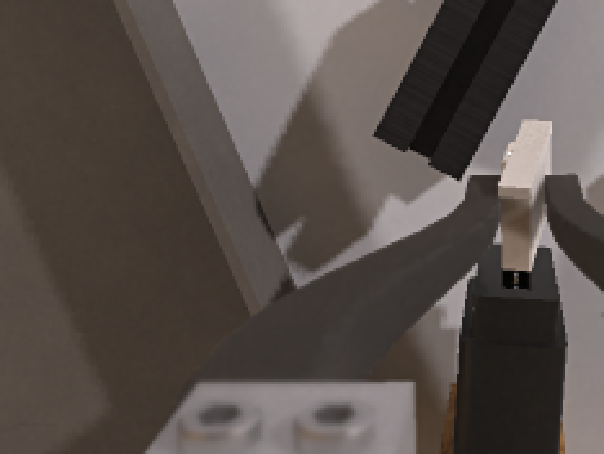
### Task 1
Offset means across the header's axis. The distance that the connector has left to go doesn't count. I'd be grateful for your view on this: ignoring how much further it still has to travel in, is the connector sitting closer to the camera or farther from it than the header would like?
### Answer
closer
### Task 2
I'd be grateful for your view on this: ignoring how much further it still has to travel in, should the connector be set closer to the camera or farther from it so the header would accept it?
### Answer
farther
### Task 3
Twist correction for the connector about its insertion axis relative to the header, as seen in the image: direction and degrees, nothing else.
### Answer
counterclockwise 10°
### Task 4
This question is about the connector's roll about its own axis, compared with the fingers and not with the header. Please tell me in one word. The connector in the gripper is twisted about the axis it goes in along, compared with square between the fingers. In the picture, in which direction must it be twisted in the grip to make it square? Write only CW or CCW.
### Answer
CCW
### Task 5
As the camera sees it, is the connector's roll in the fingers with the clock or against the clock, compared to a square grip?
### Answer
with the clock
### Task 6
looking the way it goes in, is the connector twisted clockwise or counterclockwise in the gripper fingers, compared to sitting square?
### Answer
clockwise
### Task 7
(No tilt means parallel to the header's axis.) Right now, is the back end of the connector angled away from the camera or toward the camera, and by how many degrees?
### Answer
Toward the camera, 19 degrees
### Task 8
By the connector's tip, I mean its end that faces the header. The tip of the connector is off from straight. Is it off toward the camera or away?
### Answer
away
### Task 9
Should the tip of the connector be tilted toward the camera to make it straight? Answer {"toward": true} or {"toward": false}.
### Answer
{"toward": true}
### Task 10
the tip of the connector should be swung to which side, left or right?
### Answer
left
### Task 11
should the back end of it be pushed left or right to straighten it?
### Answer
right
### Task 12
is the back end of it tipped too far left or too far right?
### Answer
left
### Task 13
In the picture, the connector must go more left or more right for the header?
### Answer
More left
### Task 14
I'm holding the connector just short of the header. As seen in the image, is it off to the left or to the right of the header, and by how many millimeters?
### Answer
To the right, 2 mm
